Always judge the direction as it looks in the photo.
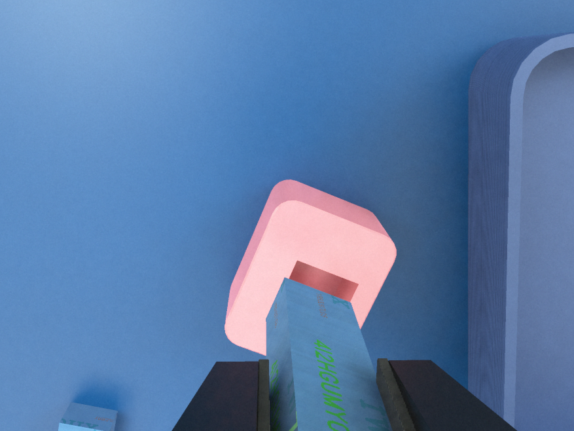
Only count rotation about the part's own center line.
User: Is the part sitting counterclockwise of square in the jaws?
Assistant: no
